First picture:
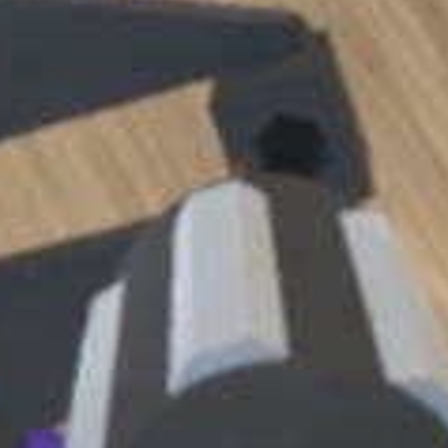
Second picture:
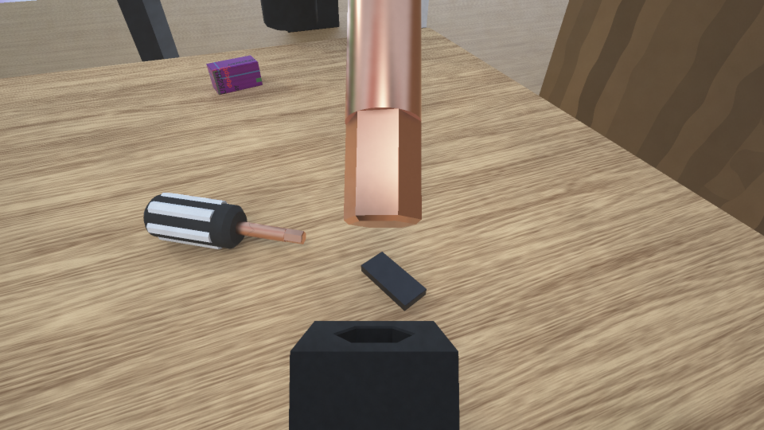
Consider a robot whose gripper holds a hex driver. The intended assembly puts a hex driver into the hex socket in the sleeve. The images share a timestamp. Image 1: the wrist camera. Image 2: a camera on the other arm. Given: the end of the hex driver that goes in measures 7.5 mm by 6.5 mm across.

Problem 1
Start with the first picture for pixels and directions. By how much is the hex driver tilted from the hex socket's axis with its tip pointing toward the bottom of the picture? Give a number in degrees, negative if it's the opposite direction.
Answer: 0
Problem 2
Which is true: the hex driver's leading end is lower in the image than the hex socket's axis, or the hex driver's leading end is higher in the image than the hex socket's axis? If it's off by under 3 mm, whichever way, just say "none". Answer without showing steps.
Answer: none
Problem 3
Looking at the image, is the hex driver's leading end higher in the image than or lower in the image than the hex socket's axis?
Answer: lower
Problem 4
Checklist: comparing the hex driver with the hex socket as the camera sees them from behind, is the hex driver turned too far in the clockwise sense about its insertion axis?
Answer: Yes
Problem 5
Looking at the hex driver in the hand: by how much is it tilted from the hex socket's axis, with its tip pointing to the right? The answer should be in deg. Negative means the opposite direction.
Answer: -3
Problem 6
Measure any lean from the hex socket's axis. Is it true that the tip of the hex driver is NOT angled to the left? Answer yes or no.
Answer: no
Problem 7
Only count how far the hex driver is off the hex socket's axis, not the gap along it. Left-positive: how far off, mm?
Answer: 4.0 mm
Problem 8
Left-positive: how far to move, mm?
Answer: -4.0 mm
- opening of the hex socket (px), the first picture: [290, 152]
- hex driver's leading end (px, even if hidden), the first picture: [249, 199]
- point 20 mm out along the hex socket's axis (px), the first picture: [289, 201]
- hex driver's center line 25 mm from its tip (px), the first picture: [257, 272]
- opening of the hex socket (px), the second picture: [374, 333]
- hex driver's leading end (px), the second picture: [381, 224]
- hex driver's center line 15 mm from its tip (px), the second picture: [383, 75]
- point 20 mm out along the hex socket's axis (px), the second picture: [374, 146]
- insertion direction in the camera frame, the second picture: [0.00, 1.00, -0.07]
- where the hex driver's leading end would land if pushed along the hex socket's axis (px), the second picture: [382, 344]
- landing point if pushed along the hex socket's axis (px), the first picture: [252, 172]
